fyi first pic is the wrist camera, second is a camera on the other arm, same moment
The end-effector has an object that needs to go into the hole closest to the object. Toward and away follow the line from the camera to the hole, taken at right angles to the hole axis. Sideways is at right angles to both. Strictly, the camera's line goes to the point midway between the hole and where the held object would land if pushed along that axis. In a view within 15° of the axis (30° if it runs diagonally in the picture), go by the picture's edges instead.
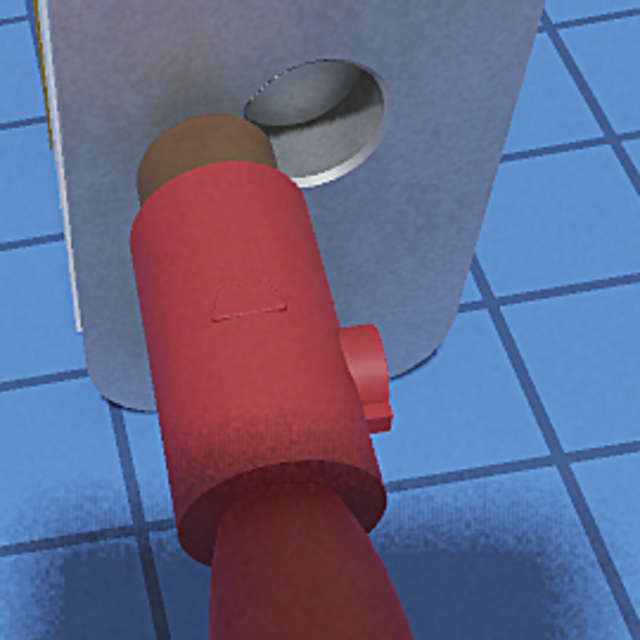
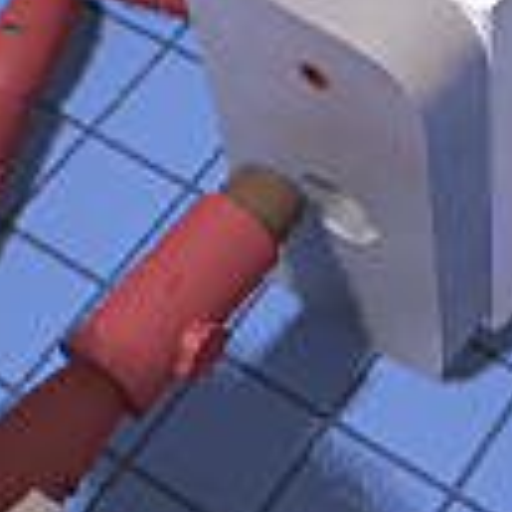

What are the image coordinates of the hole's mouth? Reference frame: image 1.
[312, 127]
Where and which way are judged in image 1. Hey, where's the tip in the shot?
[203, 167]
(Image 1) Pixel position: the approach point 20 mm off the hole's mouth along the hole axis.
[351, 259]
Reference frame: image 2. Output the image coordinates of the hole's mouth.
[335, 209]
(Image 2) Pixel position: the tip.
[273, 190]
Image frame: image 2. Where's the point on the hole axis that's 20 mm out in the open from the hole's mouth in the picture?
[265, 290]
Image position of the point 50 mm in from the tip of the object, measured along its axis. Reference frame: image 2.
[85, 399]
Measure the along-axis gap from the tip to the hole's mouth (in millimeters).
2.8 mm
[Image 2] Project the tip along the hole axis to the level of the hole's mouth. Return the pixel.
[283, 180]
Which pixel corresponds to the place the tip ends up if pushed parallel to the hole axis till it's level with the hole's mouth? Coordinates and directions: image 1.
[200, 149]
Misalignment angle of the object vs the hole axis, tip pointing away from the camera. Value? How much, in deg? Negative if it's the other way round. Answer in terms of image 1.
0
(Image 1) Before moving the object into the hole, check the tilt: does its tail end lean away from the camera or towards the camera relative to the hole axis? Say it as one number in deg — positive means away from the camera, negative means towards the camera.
0
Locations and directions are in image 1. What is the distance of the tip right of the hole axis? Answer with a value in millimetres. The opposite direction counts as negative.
-12.1
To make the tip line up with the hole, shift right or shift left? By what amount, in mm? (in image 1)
Right, 12.1 mm
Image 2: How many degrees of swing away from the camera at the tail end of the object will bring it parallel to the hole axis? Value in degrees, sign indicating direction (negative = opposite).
0
